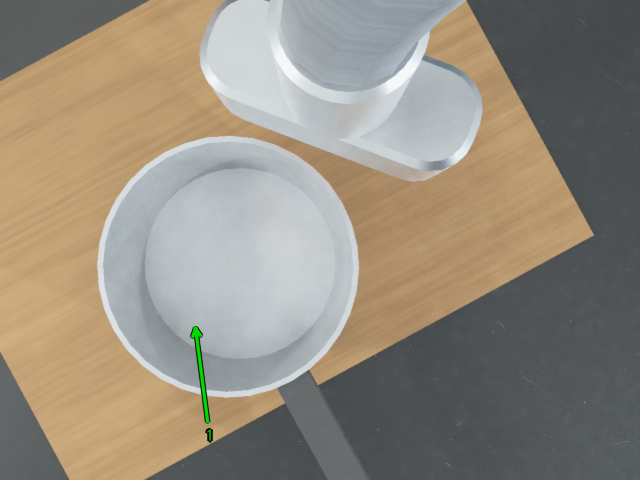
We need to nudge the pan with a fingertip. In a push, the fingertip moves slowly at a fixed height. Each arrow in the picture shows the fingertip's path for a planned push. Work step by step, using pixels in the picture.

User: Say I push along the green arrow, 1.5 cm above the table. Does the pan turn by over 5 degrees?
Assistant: Center of mass: (240, 271)
Path: (207, 421) to (195, 328)
Looking along the push, its line passes 3.7 cm left of the center of mass.
Pushing on the left turns it clockwise.
Answer: Yes
